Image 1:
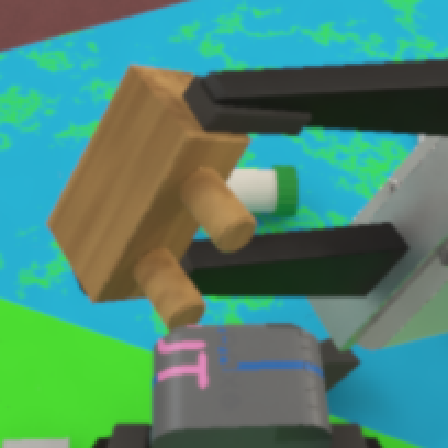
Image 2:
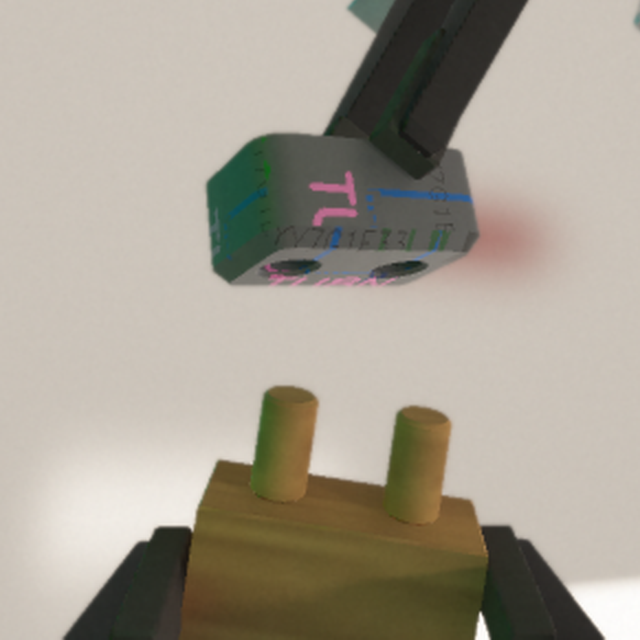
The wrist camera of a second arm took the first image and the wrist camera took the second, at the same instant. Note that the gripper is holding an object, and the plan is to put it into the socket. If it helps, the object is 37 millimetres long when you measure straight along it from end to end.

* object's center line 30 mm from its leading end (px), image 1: [134, 168]
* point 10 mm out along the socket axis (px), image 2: [355, 336]
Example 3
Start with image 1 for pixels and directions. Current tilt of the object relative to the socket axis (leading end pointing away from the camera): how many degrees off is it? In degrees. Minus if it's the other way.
1
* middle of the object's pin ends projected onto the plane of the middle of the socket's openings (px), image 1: [217, 384]
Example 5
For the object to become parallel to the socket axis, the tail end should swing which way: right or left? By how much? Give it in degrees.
right, 30 degrees
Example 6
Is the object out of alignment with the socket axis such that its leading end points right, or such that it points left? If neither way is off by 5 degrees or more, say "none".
right
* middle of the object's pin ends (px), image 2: [358, 404]
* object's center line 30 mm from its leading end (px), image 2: [327, 610]
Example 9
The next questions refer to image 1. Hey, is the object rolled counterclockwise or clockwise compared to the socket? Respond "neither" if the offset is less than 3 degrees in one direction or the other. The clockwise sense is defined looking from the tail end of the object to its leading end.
counterclockwise
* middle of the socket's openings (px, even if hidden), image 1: [230, 384]
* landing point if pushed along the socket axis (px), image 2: [339, 273]
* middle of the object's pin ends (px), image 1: [213, 278]
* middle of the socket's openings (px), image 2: [345, 269]
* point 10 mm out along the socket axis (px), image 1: [227, 326]
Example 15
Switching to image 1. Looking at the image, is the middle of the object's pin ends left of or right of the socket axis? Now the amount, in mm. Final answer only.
left, 1.9 mm
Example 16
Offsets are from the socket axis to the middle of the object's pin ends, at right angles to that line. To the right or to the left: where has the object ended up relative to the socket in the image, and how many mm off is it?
To the left, 1.9 mm
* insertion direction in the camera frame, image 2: [-0.13, -0.90, 0.41]
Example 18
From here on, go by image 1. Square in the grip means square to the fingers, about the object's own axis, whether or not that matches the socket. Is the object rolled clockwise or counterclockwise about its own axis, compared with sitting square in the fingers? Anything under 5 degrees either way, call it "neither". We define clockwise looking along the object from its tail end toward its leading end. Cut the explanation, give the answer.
neither
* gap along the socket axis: 19.3 mm
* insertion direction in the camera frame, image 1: [0.06, 0.61, -0.79]
